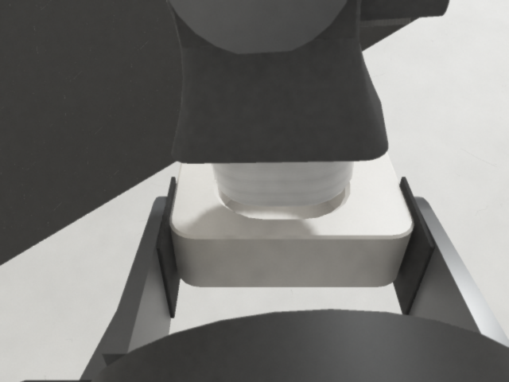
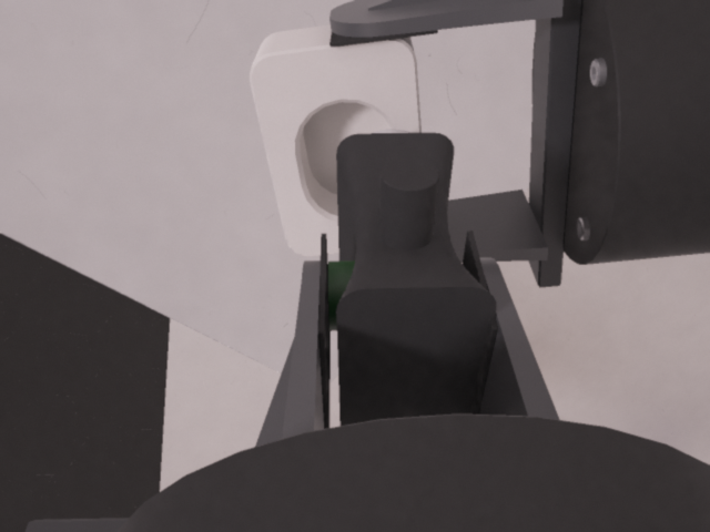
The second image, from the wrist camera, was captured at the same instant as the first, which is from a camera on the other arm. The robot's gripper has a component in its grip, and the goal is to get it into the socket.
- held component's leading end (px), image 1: (283, 173)
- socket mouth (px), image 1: (281, 182)
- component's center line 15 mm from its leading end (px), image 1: (277, 107)
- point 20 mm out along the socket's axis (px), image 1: (286, 103)
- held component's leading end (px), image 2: (388, 182)
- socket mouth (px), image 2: (349, 165)
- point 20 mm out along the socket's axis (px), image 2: (348, 210)
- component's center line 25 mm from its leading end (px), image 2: (397, 261)
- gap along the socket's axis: 9.3 mm
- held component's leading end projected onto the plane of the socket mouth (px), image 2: (386, 163)
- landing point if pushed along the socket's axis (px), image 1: (281, 208)
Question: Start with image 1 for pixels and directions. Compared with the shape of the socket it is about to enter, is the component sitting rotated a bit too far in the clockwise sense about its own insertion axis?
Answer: Yes
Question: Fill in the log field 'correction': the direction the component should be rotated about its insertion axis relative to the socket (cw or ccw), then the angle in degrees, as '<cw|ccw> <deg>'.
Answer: ccw 7
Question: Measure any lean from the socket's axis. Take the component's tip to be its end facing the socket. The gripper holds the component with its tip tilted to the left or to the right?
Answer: The tip is tilted to the right.
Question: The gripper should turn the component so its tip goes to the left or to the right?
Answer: So the tip goes to the left.
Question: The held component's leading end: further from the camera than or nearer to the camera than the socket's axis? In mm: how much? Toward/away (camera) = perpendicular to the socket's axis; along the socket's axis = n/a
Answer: 8.3 mm nearer
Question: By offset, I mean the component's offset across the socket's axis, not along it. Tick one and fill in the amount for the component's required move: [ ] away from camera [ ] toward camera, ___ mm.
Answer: Away from camera, 8.3 mm
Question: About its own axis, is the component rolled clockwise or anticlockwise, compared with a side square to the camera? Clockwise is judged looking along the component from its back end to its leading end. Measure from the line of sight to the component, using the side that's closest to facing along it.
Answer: clockwise
